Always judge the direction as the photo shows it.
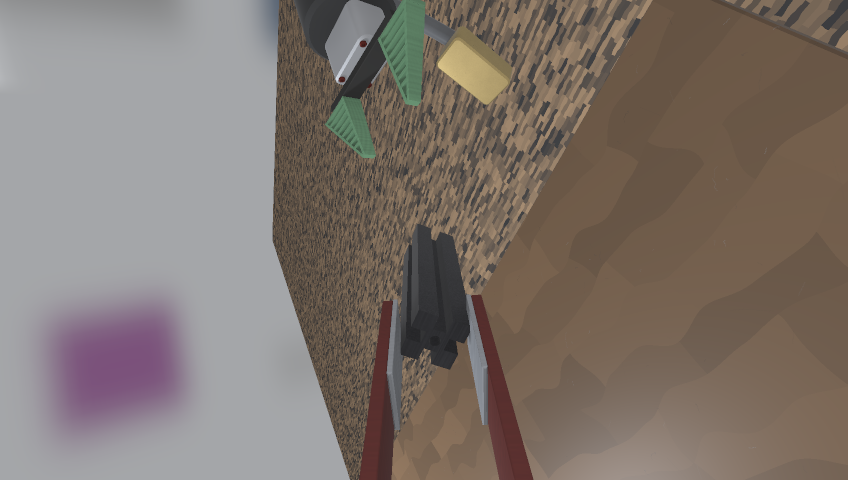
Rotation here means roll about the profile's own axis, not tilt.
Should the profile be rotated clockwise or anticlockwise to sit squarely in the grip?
anticlockwise

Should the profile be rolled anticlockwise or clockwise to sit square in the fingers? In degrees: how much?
26° anticlockwise

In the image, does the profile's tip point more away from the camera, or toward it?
away
